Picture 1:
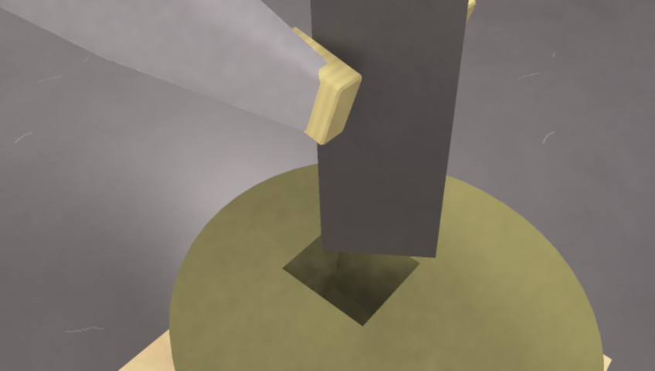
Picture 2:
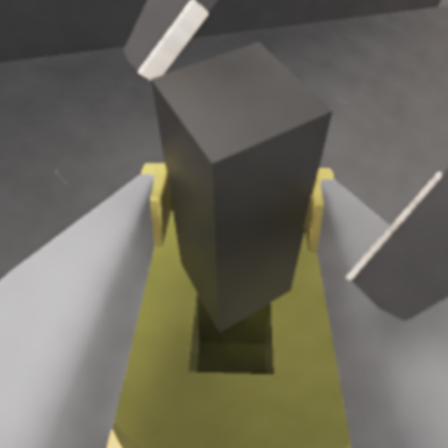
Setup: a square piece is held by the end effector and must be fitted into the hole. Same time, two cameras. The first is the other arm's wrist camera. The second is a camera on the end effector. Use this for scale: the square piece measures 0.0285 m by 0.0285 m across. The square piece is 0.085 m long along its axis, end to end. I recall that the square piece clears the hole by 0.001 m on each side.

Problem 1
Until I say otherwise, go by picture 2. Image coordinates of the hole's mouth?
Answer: [232, 332]
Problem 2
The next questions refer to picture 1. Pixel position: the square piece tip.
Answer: [380, 216]
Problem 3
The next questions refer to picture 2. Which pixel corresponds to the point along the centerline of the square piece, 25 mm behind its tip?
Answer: [235, 240]
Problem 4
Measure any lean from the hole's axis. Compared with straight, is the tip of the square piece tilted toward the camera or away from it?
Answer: The tip is tilted 8° away from the camera.
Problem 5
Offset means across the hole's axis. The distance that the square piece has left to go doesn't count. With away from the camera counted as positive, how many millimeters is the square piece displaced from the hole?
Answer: 6.5 mm
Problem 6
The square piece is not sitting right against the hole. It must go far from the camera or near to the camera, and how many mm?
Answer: Near to the camera, by 6.5 mm.
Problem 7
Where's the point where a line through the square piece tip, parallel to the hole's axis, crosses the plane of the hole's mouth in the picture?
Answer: [233, 316]
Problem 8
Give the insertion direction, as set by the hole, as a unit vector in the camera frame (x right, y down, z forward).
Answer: [-0.01, 0.77, 0.64]
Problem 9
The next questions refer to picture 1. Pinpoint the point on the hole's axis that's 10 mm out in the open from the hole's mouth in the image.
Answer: [355, 244]
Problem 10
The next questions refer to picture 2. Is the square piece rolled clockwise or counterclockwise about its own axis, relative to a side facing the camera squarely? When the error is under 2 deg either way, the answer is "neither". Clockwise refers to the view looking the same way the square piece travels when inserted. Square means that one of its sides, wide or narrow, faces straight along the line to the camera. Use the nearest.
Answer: Counterclockwise
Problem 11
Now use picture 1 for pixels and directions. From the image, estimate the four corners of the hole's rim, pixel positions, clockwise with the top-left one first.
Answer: [281, 268], [343, 214], [420, 263], [362, 326]
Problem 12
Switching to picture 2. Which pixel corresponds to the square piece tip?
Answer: [234, 276]
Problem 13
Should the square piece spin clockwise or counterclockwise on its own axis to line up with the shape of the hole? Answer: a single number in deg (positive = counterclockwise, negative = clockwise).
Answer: -32
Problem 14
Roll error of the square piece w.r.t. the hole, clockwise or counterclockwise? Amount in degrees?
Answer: 32 deg counterclockwise
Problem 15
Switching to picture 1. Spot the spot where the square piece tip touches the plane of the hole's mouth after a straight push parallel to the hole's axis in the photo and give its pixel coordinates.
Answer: [368, 277]
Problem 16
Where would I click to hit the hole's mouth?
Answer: [352, 265]
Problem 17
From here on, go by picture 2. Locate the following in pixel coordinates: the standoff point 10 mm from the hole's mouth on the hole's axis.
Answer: [232, 318]
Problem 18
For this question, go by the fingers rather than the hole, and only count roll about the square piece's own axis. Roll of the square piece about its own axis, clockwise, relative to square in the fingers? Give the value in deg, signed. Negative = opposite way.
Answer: -32
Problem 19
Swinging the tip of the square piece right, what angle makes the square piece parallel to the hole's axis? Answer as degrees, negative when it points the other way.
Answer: 0
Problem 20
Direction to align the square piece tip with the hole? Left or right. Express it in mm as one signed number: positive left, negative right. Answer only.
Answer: +0.4
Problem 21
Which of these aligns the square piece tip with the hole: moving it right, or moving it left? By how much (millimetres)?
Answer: 0.4 mm left
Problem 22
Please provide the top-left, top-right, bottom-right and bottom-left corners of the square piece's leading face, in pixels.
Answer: [180, 263], [247, 229], [290, 290], [219, 332]
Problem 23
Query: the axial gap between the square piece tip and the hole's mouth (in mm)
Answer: 26.8
